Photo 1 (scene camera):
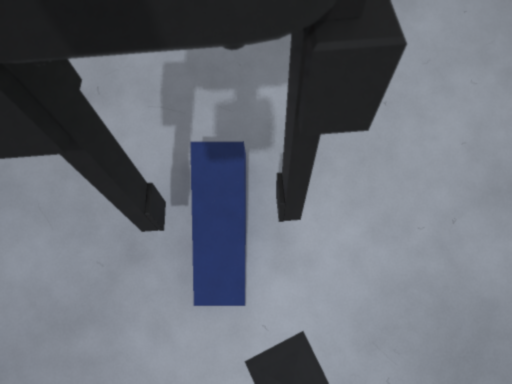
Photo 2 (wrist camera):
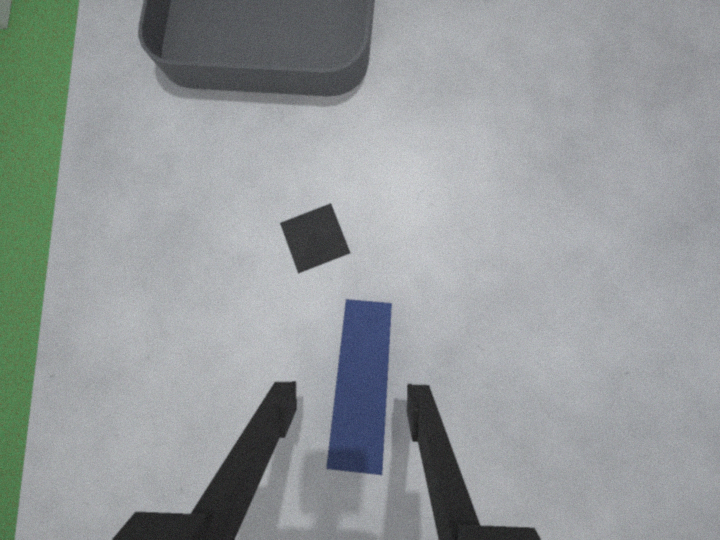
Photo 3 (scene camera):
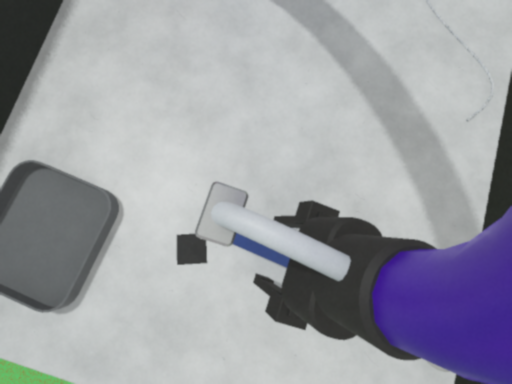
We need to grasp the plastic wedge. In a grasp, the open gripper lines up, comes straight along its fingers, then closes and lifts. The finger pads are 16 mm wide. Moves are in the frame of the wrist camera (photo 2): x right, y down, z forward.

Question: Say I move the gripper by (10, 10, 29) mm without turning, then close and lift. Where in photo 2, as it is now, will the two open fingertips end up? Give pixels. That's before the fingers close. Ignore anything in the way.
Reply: (322, 391) and (415, 393)

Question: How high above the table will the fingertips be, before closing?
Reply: 8 mm

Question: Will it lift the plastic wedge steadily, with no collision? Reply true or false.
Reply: true

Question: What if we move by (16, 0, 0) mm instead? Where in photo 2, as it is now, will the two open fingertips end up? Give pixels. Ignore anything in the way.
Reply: (327, 395) and (437, 397)

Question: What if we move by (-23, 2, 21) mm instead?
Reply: (265, 384) and (362, 386)

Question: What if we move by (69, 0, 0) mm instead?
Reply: (428, 395) and (540, 397)

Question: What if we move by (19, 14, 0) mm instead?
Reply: (333, 422) and (443, 425)

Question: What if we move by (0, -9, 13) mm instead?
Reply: (301, 369) and (403, 371)
